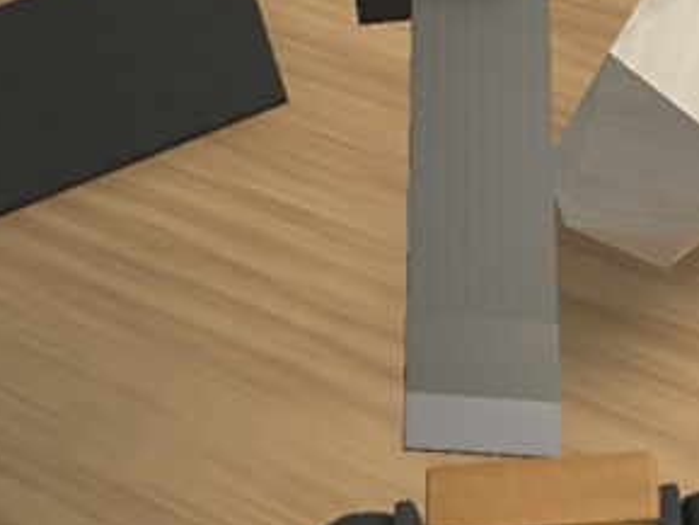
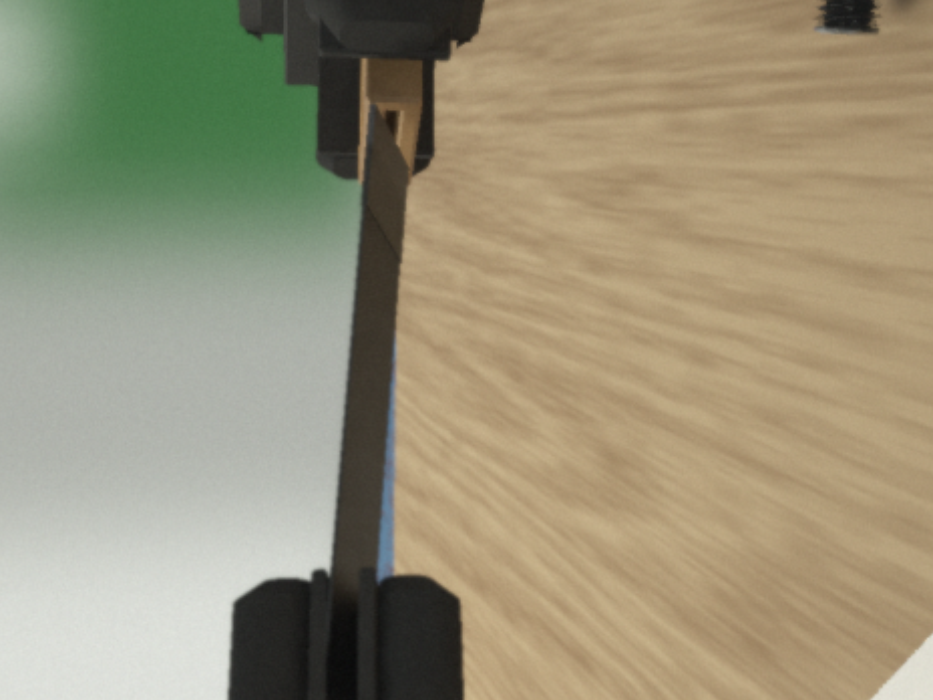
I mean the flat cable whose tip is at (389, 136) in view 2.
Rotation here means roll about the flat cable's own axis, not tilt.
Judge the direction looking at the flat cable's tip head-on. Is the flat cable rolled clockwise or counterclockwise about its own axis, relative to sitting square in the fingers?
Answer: clockwise

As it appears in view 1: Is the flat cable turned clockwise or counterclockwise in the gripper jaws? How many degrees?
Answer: 12° clockwise

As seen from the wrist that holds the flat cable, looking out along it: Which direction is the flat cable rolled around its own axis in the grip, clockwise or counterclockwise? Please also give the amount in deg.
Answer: 12° counterclockwise
